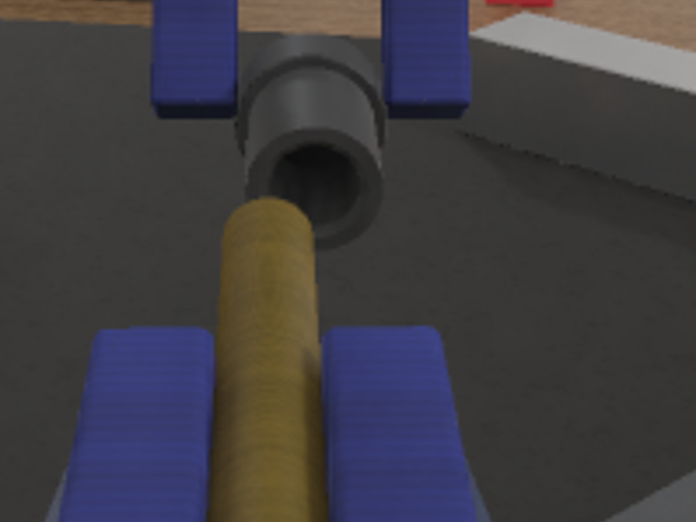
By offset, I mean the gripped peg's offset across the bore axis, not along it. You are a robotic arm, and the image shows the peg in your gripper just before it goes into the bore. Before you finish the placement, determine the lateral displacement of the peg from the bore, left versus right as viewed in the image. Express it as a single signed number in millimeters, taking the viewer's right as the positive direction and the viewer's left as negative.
-4.8 mm
